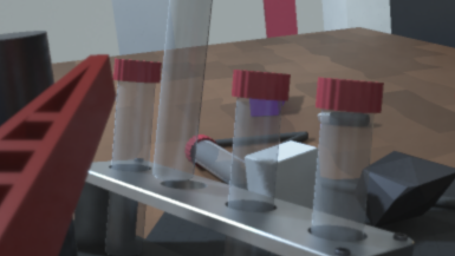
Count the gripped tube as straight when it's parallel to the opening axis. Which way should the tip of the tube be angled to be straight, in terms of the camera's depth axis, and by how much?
Toward the camera, 8°

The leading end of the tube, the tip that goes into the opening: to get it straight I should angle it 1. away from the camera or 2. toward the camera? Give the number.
2

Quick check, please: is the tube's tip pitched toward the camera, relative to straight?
No

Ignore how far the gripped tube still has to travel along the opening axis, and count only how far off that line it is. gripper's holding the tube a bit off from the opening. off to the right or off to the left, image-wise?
to the left

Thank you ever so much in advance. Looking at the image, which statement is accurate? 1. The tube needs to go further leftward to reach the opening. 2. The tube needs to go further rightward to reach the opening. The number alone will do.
2

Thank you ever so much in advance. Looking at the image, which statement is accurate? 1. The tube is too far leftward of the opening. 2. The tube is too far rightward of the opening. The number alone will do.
1
